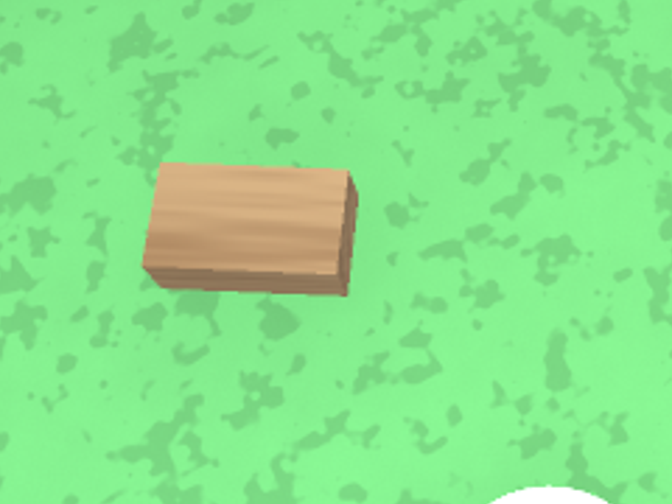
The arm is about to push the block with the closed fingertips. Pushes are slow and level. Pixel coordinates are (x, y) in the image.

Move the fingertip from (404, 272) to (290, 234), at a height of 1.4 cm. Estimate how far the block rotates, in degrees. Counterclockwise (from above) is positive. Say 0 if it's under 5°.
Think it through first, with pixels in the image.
In the image, it goes mostly left.
The center of mass is at (254, 229). Projected to the push's height, it's at (251, 224).
The push's line passes through the center of mass.
Pushing left, through the center of mass, slides it with almost no turn.
Answer: 0
